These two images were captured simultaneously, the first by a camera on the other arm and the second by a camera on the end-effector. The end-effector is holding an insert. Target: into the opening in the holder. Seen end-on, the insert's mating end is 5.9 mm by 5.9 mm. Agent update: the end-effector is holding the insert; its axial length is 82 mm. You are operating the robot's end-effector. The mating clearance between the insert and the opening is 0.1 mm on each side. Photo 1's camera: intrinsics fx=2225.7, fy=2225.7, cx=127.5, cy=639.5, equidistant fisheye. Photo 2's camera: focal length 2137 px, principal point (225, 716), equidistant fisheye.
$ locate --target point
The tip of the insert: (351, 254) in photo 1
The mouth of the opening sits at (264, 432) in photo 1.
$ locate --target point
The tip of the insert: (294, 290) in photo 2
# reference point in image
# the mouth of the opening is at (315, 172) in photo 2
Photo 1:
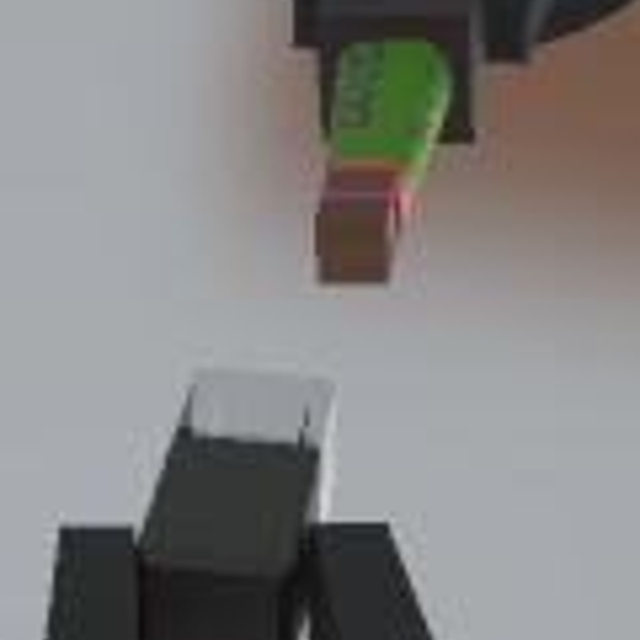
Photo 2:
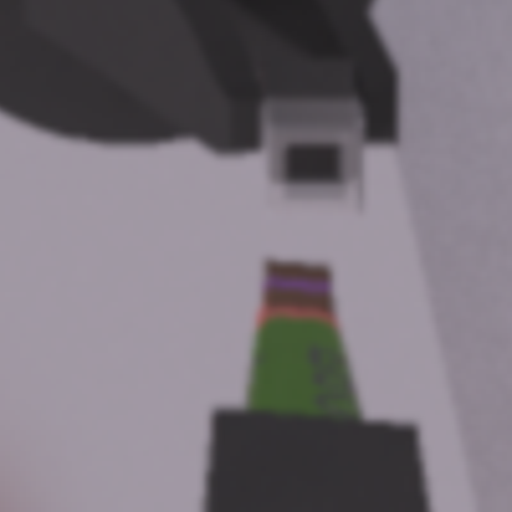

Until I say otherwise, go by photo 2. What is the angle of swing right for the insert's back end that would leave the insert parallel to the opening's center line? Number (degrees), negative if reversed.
1
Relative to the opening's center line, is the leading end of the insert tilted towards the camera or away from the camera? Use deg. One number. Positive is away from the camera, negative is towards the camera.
1
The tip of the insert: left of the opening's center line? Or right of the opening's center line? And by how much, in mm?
left, 3.1 mm
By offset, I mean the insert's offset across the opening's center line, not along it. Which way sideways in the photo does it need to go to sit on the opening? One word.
right
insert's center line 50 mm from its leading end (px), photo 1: (404, 40)
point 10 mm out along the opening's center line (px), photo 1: (282, 365)
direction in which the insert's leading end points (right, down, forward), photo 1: [-0.20, 0.58, -0.79]
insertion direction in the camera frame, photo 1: [-0.18, 0.57, -0.80]
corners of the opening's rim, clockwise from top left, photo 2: (285, 144), (346, 144), (344, 200), (285, 200)
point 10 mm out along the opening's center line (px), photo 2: (319, 208)
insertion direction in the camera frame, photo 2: [0.00, -0.58, 0.81]
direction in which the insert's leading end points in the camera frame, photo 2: [0.01, -0.57, 0.82]
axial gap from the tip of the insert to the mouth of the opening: 29.9 mm
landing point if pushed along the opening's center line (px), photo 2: (284, 172)
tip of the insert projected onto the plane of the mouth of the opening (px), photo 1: (308, 436)
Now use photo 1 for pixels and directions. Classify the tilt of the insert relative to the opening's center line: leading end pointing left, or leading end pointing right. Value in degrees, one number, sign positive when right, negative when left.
0
